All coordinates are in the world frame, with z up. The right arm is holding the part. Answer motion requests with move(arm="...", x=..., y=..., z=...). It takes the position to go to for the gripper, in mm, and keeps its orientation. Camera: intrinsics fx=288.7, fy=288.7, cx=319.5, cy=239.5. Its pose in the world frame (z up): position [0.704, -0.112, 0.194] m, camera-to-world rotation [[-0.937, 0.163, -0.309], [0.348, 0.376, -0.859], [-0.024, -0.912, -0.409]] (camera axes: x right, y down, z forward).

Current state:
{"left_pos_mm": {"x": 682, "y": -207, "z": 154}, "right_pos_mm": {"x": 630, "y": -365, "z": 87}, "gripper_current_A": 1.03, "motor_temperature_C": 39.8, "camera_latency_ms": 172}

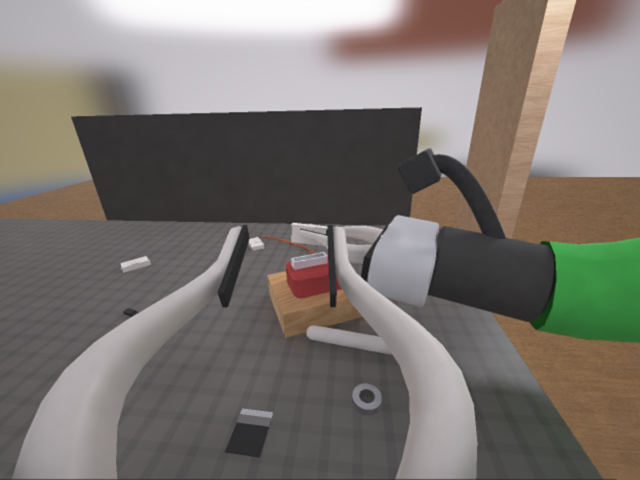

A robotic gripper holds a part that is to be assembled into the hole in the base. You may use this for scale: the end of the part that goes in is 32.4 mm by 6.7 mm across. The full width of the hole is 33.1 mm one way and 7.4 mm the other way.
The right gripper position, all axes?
{"x": 630, "y": -365, "z": 87}
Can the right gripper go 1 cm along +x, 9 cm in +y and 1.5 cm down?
move(arm="right", x=640, y=-275, z=72)
